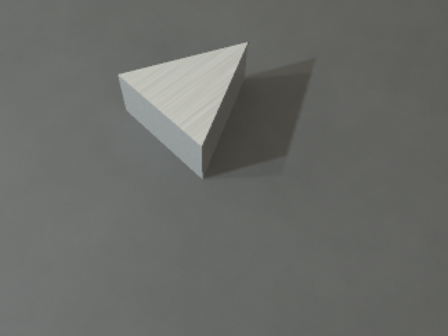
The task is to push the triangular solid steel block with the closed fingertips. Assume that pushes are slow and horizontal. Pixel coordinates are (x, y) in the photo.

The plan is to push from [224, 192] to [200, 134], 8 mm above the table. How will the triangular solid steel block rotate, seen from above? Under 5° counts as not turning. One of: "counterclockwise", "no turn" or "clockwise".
clockwise
